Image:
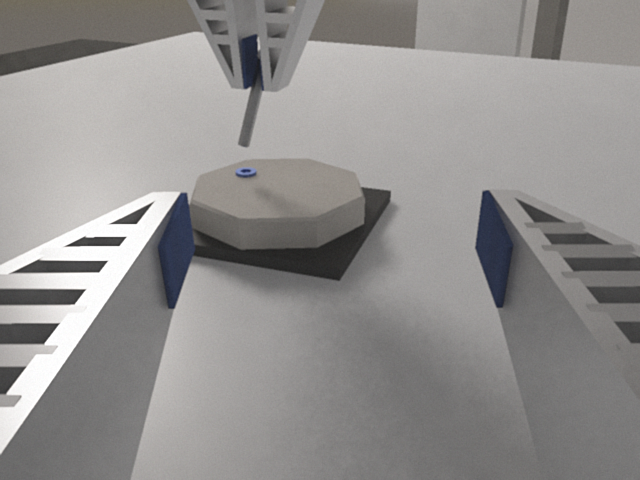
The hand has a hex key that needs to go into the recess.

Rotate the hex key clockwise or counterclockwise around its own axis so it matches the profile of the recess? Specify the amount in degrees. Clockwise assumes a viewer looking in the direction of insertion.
Hard to tell from this view: probably between 25° clockwise and 15° counterclockwise. A closer look or another angle would help.
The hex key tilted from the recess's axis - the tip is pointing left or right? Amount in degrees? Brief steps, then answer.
Tip at [243, 146]
20 mm back along its center line: [256, 92]
If it were straight, that would be at [240, 91]
The difference has a component of 15.7 px right
At about 2.84 px/mm, that's 15.7 / 2.84 = 5.5 mm
Its upper end leans asin(5.5 / 20) = 16° that way, so its tip points left
Final answer: Left, 16°
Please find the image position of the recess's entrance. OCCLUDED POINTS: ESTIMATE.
[245, 170]
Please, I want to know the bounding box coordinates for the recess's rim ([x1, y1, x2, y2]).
[240, 168, 251, 172]
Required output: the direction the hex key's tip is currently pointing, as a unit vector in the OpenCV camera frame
[-0.26, 0.92, 0.28]
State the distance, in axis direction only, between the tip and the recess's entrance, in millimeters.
9.7 mm
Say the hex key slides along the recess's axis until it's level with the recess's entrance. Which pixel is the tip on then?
[244, 171]
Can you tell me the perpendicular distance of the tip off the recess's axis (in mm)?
0.5 mm
